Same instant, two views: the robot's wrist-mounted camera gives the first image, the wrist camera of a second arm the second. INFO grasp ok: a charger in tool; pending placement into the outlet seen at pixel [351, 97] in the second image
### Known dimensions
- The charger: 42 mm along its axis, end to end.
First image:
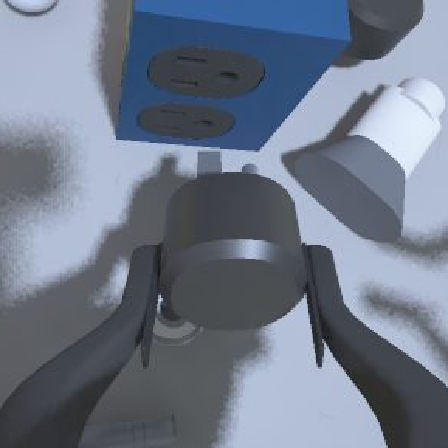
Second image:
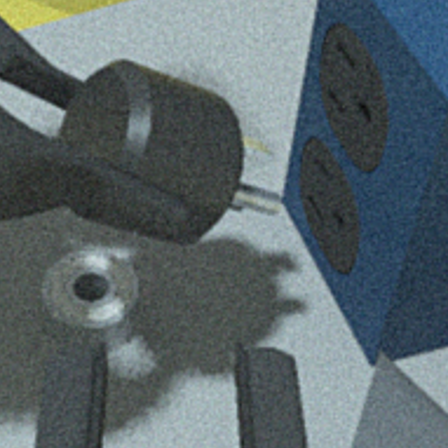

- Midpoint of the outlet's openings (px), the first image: (205, 75)
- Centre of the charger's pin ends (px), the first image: (228, 169)
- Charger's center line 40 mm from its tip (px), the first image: (233, 289)
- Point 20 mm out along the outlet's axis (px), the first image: (204, 143)
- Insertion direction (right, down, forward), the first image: [0.00, -0.91, 0.41]
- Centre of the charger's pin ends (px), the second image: (263, 190)
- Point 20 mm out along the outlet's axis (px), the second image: (263, 114)
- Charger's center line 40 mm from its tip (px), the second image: (99, 136)
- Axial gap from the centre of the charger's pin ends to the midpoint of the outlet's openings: 22.1 mm
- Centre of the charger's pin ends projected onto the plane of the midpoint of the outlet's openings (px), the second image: (360, 170)
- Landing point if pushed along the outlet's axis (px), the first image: (228, 98)

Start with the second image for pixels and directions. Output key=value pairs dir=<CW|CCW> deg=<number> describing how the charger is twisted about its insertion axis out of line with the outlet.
dir=CCW deg=14.0

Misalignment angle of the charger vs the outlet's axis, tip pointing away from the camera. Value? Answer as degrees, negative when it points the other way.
+19.9

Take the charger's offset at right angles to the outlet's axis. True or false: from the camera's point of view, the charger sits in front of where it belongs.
False

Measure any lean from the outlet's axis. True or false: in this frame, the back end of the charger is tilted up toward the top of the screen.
True

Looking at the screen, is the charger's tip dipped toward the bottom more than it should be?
Yes

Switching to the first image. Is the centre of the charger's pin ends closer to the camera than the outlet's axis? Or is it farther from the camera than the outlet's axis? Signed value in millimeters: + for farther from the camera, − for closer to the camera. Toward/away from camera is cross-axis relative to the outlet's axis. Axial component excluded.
+14.2
